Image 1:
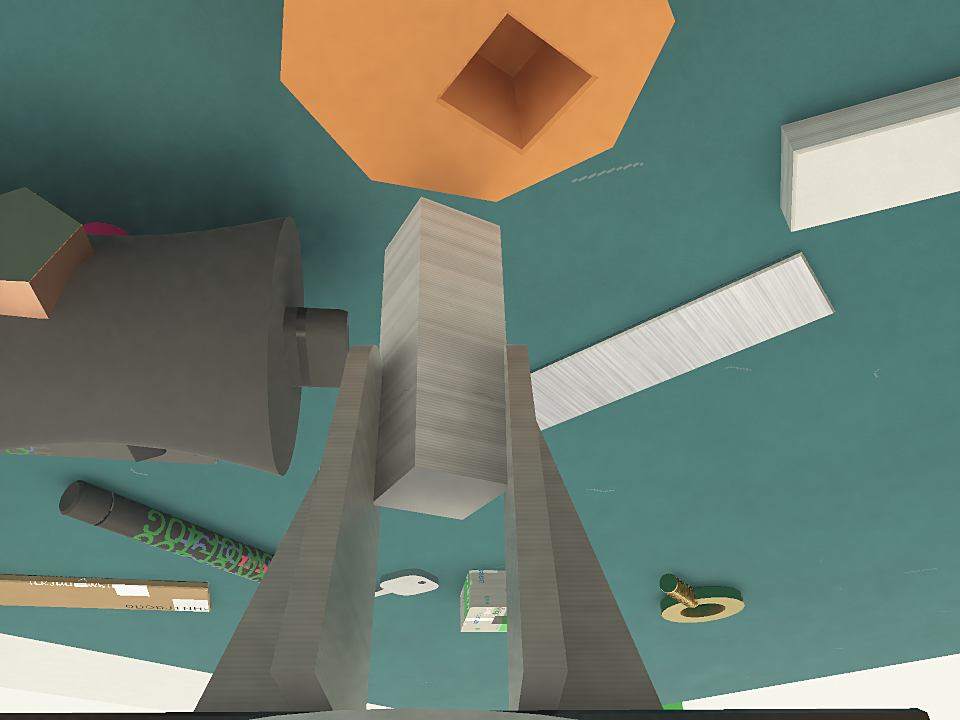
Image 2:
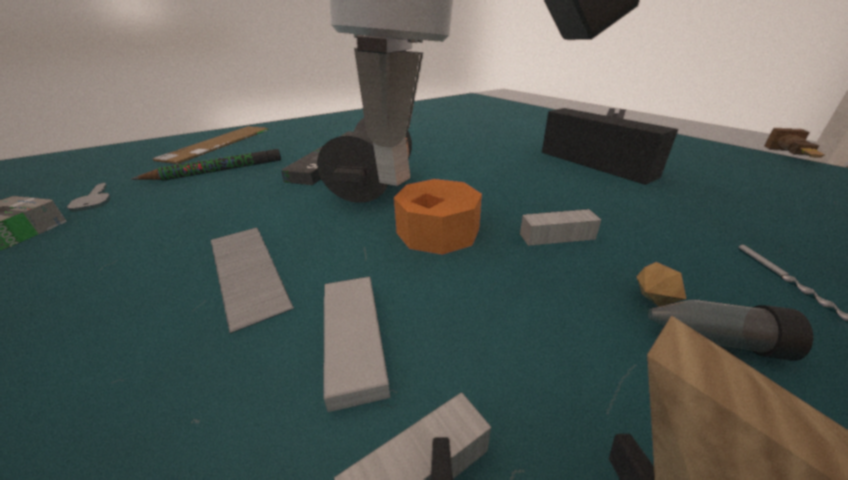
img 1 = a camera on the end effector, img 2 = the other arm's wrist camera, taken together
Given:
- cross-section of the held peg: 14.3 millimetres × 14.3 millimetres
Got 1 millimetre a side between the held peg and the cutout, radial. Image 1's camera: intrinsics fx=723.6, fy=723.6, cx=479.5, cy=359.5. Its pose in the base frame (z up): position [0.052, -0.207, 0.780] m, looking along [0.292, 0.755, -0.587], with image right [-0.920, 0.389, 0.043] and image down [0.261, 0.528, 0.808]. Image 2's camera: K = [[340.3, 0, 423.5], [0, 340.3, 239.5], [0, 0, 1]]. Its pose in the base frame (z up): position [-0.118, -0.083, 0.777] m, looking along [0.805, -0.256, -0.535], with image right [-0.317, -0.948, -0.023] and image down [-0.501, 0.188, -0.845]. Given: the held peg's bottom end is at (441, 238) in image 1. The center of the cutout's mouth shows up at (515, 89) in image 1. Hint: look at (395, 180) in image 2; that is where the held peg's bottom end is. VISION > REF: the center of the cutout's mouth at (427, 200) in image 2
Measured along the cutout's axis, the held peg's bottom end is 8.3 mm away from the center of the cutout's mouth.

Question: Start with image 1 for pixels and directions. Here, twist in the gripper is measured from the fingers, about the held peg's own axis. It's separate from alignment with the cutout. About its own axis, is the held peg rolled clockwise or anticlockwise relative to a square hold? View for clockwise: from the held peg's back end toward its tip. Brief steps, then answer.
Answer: Across its tip, its midline runs from (402, 224) to (478, 251)
Square in the fingers, that would run from (398, 239) to (484, 237)
So it's rolled about 29° clockwise
=> Clockwise

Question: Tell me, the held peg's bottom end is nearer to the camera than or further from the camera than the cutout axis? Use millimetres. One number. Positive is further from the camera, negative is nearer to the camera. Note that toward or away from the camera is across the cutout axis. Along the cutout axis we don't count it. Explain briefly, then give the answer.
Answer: Image 1: tip at (441, 238), cutout at (515, 89)
Image 2: tip at (395, 180), cutout at (427, 200)
Let g be the gap along the axis, d the offset away from image 1's camera, and s the offset to the right in image 1
s ≈ -13.1 mm
In image 1 it looks 21.3 mm out along the axis: 0.56 g + 0.83 d + 0.08 s = 21.3
In image 2 it looks 13.4 mm out along the axis: 0.9 g + 0.01 d - 0.43 s = 13.4
Solving: g = 8.4 mm, d = 21.3 mm
=> 21.3

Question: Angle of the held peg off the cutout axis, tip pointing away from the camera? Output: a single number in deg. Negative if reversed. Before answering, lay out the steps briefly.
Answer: Tip at (441, 238)
30 mm back along its center line: (441, 394)
If it were straight, that would be at (443, 387)
The difference has a component of 7.8 px further from the camera
At about 3.87 px/mm, that's 7.8 / 3.87 = 2.0 mm
Its back end leans asin(2.0 / 30) = 4° that way, so its tip points nearer to the camera
=> -4

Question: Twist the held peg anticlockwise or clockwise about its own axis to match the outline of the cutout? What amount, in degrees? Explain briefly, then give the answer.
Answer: Across its tip, its midline runs from (402, 224) to (478, 251)
Matched to the cutout, that would run from (405, 220) to (475, 254)
So it's rolled about 8° anticlockwise
=> Clockwise, 8°

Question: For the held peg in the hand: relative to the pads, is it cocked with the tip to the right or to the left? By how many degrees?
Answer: Left, 1°

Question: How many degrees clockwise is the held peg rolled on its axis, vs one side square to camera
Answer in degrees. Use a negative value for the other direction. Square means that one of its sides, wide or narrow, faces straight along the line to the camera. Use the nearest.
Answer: 27

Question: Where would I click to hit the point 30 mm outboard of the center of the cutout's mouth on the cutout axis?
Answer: (532, 230)

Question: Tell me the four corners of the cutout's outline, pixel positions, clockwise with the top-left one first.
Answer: (507, 15), (592, 78), (522, 151), (439, 100)

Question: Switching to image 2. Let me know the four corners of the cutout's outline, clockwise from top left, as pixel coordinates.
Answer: (409, 200), (426, 192), (445, 199), (429, 208)

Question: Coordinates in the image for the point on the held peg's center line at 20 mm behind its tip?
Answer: (390, 149)

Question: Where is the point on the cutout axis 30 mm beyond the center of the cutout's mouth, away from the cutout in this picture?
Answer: (426, 153)

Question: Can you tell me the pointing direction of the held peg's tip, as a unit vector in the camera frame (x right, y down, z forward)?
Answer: [0.09, 0.85, 0.51]

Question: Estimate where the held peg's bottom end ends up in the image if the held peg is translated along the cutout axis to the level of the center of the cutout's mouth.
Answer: (395, 191)

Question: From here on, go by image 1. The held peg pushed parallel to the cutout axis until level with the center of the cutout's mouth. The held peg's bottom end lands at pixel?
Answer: (440, 204)

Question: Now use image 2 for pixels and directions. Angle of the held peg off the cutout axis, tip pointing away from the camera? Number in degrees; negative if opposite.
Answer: -1
